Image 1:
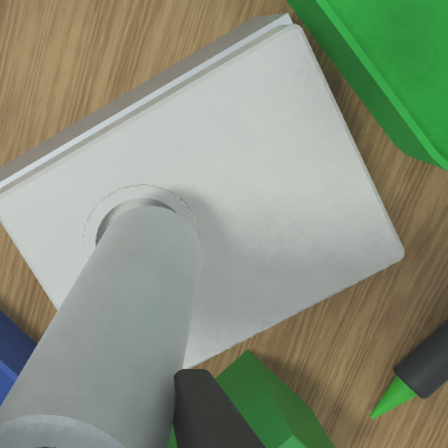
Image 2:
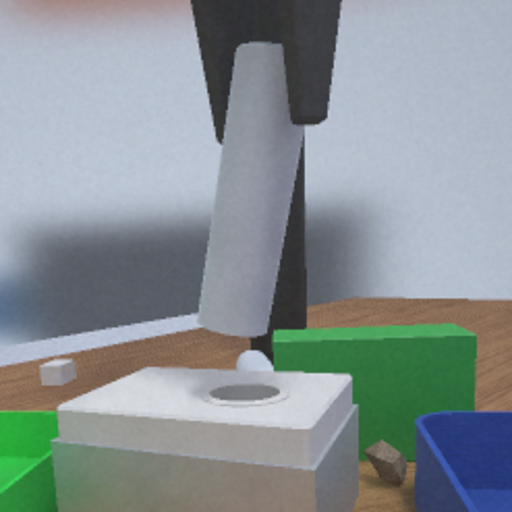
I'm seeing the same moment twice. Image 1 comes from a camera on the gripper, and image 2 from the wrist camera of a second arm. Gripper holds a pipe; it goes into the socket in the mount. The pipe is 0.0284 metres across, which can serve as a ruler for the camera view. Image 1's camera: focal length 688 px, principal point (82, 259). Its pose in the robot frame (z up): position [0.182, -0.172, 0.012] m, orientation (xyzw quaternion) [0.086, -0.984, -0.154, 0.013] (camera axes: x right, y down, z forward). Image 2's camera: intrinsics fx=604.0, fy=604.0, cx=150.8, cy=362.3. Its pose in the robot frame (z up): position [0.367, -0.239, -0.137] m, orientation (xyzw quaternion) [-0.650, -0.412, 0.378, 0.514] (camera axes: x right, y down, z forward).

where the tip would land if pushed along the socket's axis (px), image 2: (234, 394)
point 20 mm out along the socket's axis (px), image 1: (147, 262)
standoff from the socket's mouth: 28.6 mm
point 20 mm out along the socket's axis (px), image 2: (242, 345)

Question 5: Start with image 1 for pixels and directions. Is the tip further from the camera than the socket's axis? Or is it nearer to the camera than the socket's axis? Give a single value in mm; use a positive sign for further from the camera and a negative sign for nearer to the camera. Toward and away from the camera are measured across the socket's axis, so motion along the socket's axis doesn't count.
-4.7
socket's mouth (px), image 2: (244, 392)
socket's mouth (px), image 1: (141, 242)
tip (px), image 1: (150, 254)

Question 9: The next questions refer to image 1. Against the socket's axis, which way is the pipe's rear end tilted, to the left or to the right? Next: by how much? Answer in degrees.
left, 14 deg

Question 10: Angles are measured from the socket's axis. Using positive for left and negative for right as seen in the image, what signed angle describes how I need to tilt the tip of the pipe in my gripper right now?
14°
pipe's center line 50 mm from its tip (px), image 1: (118, 338)
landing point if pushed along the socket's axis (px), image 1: (142, 227)
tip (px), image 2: (232, 325)
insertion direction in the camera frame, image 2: [0.07, 0.98, 0.19]
